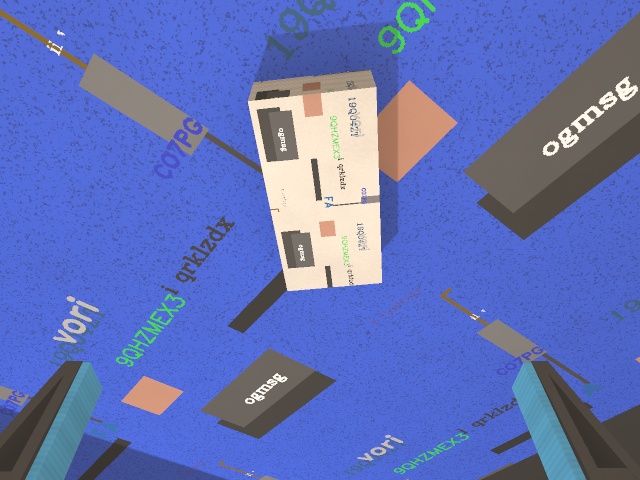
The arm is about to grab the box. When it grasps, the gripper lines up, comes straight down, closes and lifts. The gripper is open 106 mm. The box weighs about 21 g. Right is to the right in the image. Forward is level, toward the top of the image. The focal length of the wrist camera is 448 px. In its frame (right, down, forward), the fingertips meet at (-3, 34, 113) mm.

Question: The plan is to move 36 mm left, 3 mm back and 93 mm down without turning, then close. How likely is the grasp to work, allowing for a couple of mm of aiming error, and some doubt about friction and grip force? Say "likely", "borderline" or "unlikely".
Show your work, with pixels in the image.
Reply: Open fingertips: (97, 191) and (350, 193)
Their height above the table: 13 mm
Way in: a finger hits the box at (355, 190).
Answer: unlikely
